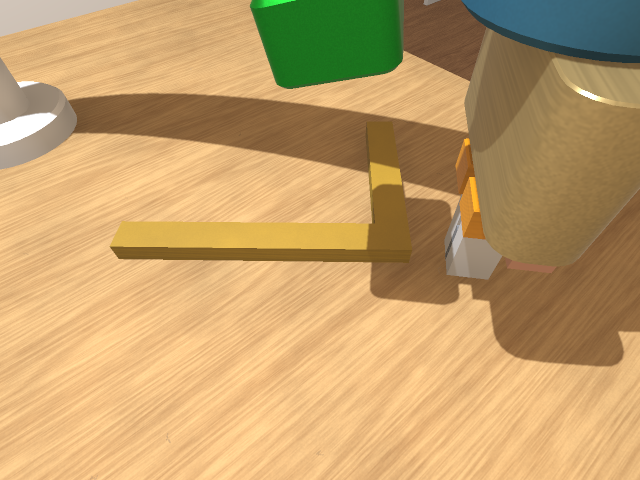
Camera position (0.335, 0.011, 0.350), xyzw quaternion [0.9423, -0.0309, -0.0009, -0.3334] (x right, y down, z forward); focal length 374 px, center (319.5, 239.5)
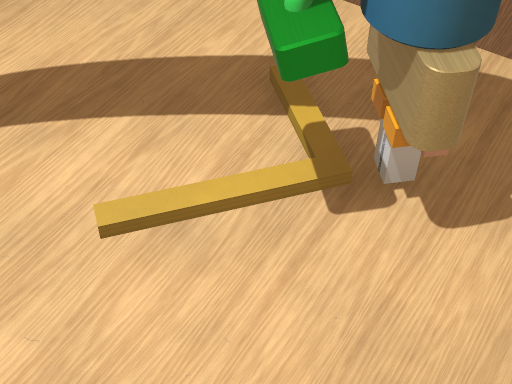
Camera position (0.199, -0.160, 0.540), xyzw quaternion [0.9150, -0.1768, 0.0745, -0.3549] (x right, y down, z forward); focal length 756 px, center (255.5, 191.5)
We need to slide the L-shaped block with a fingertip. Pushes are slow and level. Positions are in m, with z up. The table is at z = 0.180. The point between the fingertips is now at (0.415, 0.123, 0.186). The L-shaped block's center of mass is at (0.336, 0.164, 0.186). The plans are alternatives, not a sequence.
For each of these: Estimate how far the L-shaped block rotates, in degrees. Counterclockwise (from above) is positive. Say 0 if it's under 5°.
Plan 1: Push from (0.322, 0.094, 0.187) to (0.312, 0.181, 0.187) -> -25
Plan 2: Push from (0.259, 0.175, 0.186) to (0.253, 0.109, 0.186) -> 29
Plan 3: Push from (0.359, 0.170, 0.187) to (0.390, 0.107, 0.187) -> -21
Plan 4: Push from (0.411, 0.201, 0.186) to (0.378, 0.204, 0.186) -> 9
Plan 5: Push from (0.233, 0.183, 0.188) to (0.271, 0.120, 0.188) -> 26
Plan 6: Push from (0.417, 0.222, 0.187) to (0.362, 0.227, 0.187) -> 20
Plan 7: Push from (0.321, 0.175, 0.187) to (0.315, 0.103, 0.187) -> 12
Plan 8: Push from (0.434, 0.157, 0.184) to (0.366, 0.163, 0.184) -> 0
